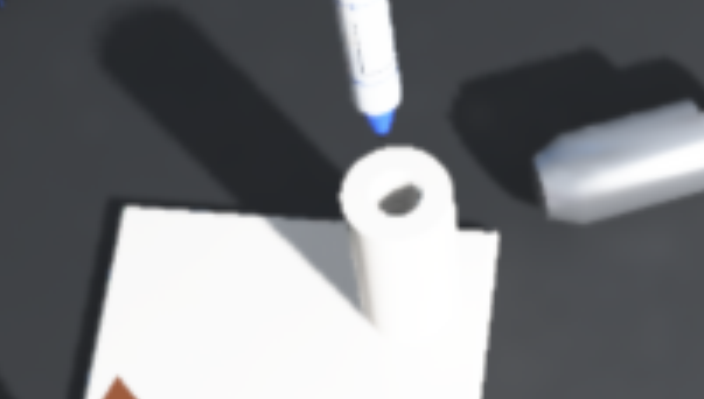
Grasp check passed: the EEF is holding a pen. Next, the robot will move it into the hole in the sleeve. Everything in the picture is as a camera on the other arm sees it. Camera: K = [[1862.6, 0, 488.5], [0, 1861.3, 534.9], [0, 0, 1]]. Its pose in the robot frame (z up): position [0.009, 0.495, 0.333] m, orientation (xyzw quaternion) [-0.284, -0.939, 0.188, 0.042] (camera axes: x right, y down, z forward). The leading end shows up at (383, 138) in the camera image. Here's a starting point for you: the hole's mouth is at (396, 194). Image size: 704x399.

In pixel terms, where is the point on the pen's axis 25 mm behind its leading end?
(364, 25)
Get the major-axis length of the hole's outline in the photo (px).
46 px
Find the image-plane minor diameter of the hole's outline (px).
39 px
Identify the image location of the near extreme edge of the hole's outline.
(399, 214)
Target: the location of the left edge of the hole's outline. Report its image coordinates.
(373, 197)
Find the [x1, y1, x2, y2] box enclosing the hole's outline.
[373, 175, 419, 214]
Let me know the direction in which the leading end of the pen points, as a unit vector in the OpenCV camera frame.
[0.07, 0.52, 0.85]
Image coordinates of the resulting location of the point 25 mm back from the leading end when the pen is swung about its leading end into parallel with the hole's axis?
(370, 45)
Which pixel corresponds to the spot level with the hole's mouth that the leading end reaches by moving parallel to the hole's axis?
(396, 237)
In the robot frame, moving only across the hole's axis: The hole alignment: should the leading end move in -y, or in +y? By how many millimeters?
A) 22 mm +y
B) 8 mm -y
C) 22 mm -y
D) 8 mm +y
B
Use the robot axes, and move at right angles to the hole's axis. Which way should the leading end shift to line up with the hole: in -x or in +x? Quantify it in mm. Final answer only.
-x, 5 mm
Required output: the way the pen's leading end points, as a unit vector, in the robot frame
[0.05, 0.15, -0.99]
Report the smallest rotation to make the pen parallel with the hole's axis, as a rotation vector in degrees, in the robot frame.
[-9, 3, 0]
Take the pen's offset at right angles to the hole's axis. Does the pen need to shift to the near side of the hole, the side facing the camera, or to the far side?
far
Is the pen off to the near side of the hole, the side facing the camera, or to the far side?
near
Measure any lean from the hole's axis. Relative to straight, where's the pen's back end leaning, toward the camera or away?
It's leaning away from the camera.
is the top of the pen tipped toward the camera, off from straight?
no
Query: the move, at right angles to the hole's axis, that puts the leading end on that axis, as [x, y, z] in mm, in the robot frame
[-4.8, -7.7, 0.0]
